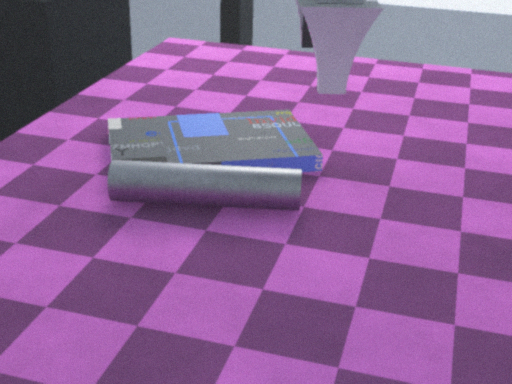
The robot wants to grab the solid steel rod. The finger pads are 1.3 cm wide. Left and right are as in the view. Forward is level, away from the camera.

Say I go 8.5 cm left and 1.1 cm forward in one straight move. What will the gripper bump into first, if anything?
Nothing
